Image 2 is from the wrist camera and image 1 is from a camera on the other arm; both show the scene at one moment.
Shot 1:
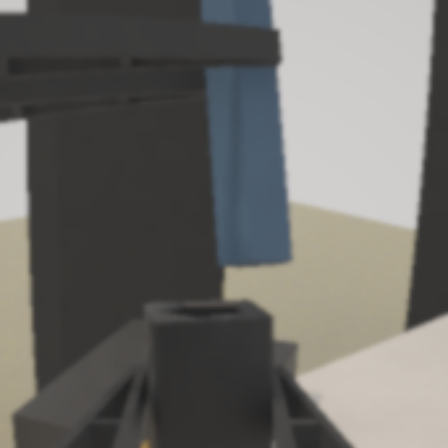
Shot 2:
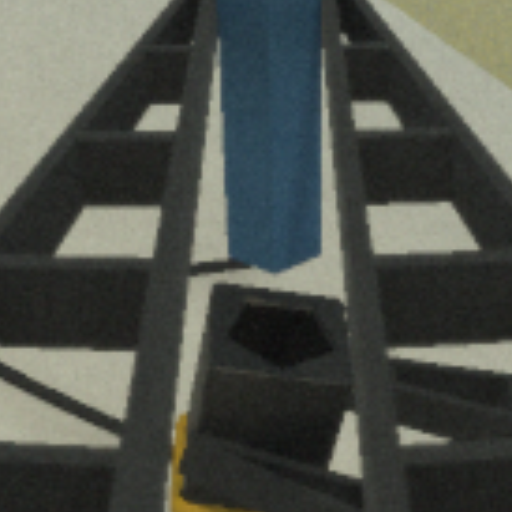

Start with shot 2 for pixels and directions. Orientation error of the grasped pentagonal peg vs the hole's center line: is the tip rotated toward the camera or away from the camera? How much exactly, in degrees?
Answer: 3° away
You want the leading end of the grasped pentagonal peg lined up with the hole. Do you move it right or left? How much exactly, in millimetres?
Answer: 3.7 mm right
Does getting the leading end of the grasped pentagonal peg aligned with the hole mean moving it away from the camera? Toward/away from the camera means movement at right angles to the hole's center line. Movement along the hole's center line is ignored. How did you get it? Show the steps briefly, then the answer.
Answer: Shot 2: tip at (274, 247), hole at (280, 330)
Shot 1: tip at (257, 264), hole at (205, 309)
Let g be the gap along the axis, d the offset away from shot 2's camera, and s the offset to the right in shot 2
s ≈ -3.7 mm
In shot 2 it looks 12.4 mm out along the axis: 0.81 g + 0.59 d + 0.01 s = 12.4
In shot 1 it looks 10.1 mm across the axis (right is positive): 1.0 d = 10.1
Solving: g = 8.0 mm, d = 10.1 mm
=> No
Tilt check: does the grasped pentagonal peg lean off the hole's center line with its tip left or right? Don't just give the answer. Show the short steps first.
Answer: Tip at (274, 247)
30 mm back along its center line: (270, 72)
If it were straight, that would be at (312, 74)
The difference has a component of 41.0 px left
At about 6.99 px/mm, that's 41.0 / 6.99 = 5.9 mm
Its back end leans asin(5.9 / 30) = 11° that way, so its tip points right
=> Right
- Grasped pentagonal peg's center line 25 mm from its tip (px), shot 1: (248, 137)
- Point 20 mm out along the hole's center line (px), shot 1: (203, 203)
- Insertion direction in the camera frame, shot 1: [0.02, 0.98, 0.18]
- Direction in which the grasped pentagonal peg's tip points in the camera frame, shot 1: [0.06, 1.00, -0.02]
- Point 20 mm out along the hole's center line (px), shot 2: (306, 220)
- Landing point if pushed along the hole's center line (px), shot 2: (265, 288)
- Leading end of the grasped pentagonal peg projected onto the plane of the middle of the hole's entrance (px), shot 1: (257, 305)
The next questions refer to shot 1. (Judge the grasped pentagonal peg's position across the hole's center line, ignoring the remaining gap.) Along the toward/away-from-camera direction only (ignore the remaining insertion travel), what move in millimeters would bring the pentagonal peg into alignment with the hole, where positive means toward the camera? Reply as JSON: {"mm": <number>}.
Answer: {"mm": 4.0}
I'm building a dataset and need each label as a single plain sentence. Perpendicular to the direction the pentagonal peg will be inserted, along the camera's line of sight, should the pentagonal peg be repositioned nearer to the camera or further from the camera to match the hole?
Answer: It should be repositioned nearer to the camera.
